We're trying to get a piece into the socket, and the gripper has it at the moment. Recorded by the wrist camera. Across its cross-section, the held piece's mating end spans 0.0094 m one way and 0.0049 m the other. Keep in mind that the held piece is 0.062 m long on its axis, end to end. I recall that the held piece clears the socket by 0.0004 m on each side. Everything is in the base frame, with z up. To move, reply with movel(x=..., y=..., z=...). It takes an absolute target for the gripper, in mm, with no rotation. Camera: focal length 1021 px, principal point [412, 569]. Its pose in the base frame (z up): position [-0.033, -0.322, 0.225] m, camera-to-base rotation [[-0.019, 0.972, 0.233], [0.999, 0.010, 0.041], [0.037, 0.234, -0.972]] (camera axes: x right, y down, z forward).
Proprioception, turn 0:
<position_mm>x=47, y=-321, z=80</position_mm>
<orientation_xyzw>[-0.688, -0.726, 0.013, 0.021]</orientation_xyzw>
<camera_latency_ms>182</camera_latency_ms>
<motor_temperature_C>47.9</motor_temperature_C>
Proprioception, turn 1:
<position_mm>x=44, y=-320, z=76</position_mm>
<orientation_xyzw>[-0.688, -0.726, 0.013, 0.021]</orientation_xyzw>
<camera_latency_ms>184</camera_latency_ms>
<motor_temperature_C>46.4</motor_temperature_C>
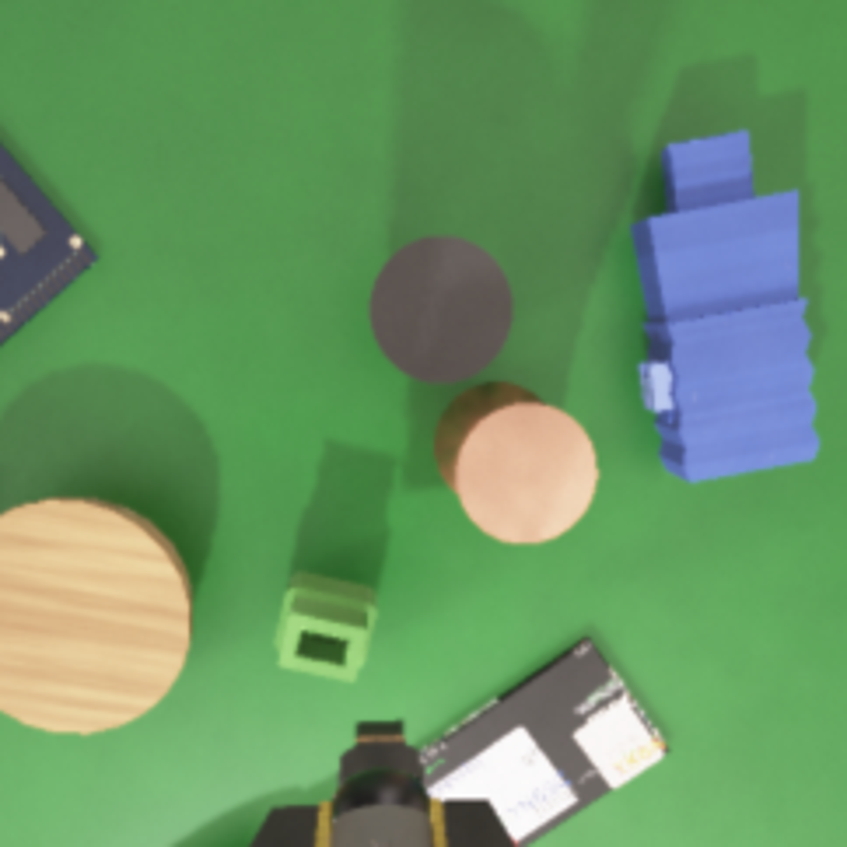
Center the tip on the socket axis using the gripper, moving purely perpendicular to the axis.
movel(x=30, y=-332, z=76)
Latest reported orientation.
[-0.688, -0.726, 0.013, 0.021]
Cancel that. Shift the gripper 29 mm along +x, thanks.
movel(x=73, y=-320, z=76)
